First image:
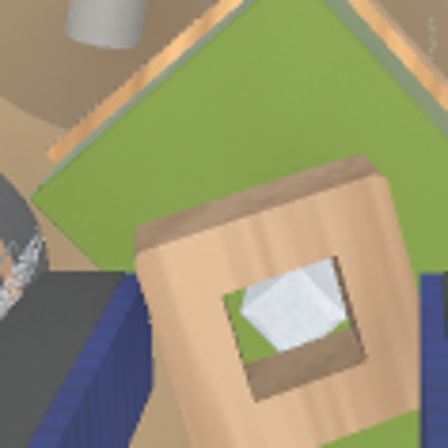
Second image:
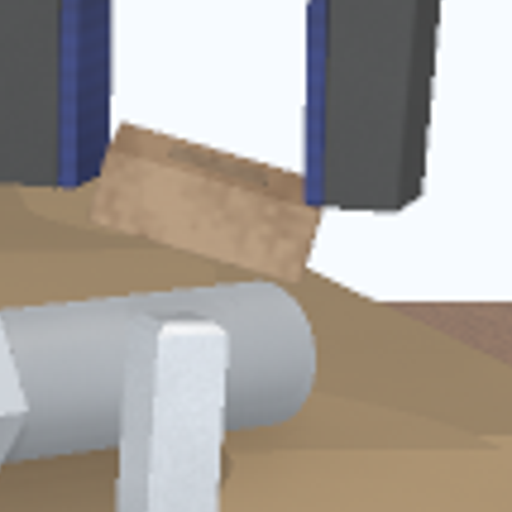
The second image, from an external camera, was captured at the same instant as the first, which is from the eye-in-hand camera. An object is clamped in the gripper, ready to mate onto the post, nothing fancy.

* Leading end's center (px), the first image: (283,296)
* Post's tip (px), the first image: (293,319)
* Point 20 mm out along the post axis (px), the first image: (280,413)
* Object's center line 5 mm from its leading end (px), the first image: (290,314)
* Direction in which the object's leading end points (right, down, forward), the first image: [-0.25, -0.11, 0.96]
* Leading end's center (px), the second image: (197,237)
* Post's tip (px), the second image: (178,317)
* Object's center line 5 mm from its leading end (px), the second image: (209,197)
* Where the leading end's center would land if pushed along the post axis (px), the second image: (193,307)
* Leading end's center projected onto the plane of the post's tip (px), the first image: (289,263)
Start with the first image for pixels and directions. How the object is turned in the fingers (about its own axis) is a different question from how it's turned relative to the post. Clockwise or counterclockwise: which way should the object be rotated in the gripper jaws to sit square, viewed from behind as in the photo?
Clockwise
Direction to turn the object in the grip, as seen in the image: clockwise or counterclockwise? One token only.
clockwise
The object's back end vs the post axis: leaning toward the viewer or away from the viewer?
Toward
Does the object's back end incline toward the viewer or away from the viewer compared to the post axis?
Toward
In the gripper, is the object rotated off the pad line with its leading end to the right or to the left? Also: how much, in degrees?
Left, 14°
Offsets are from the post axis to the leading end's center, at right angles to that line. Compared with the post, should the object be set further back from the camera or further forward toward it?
Further back
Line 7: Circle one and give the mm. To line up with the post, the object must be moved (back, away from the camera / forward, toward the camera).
Back, away from the camera, 7 mm
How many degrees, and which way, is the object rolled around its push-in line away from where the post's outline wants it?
27° clockwise.
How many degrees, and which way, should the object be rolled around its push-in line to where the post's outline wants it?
27° counterclockwise.
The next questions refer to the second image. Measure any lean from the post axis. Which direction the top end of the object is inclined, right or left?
It is inclined to the right.
